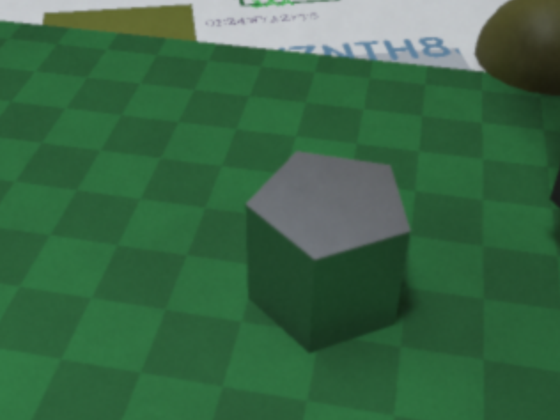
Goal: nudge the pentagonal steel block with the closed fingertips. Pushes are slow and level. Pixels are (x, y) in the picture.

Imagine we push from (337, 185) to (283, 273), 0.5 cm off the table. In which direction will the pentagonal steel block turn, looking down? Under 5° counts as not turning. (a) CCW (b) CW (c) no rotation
a
